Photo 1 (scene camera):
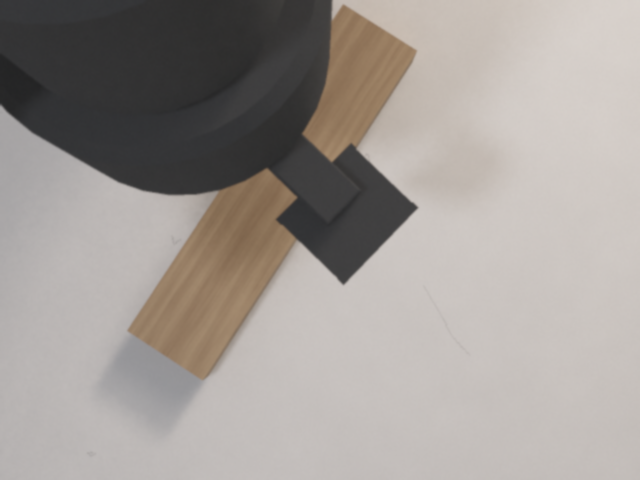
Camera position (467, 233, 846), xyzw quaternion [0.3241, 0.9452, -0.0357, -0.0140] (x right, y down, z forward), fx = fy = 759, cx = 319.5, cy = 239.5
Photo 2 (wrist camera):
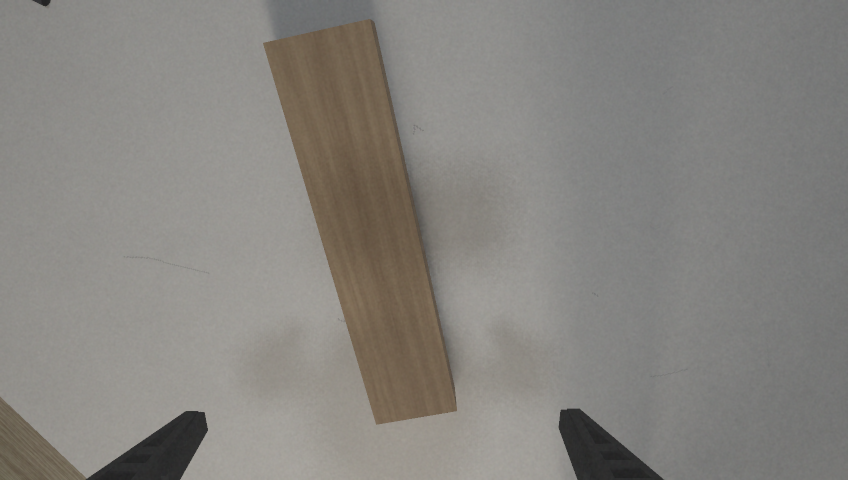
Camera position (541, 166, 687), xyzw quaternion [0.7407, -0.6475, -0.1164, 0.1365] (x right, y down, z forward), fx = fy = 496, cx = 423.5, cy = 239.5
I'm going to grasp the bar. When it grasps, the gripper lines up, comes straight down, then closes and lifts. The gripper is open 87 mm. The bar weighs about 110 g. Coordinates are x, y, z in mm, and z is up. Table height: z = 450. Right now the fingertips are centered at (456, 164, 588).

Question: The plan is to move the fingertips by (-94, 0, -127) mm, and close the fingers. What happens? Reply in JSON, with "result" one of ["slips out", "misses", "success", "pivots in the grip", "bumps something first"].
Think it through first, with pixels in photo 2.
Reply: Open fingertips: (303, 397) and (460, 396)
Their height above the table: 11 mm
Way in: clear.
The fingers overlap it by 9 mm from their tips.
Width at the pads: 45 mm
Once gripped, the pads press on it about 5° from head-on.
Weight: about 110 g
Center of mass: (375, 244), 92 mm horizontally from the middle of where it's gripped
The pads can hold that.
Answer: {"result": "success"}
